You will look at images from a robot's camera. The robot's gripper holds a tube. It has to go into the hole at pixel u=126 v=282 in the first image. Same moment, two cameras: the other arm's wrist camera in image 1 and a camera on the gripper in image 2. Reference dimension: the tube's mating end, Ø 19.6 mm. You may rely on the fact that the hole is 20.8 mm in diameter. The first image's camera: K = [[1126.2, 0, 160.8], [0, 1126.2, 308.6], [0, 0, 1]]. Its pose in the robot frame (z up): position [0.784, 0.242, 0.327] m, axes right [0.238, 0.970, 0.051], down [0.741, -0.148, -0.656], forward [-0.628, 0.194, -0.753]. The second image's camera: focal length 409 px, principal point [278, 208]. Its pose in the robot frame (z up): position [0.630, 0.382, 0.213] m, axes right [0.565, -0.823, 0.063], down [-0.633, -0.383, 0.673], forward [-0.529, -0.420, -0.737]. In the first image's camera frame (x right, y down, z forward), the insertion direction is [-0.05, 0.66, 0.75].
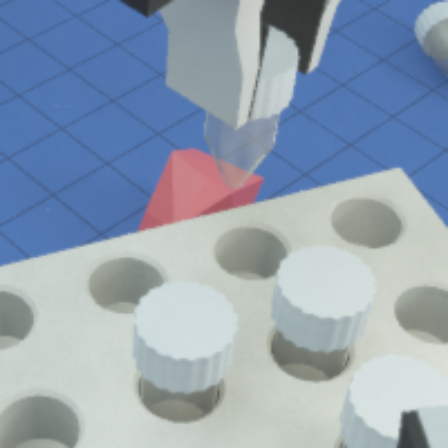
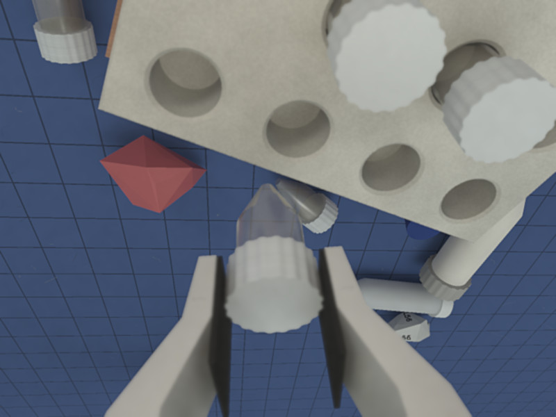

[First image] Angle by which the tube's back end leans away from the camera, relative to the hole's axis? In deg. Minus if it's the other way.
0

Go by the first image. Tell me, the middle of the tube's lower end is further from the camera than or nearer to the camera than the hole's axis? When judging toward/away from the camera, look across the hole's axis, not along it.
Further

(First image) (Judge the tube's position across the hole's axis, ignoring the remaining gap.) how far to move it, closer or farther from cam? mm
closer, 34.9 mm

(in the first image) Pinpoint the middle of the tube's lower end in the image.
[233, 183]

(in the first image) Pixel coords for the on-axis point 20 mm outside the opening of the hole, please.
[128, 230]

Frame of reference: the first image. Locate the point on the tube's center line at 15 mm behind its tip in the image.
[238, 142]

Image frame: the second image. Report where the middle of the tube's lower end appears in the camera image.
[267, 189]

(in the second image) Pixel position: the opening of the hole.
[391, 170]

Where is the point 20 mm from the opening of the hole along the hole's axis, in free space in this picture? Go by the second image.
[408, 209]

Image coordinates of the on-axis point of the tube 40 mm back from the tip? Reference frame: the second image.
[273, 287]

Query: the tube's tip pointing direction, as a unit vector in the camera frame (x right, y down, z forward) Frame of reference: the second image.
[-0.06, -0.67, 0.74]

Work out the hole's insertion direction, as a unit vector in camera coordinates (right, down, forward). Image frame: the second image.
[-0.06, -0.67, 0.74]

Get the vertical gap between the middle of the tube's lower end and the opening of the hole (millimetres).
7.8 mm

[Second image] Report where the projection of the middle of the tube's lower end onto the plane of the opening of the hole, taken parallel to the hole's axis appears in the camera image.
[266, 174]

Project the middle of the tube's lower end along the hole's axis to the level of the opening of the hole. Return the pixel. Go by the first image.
[230, 202]
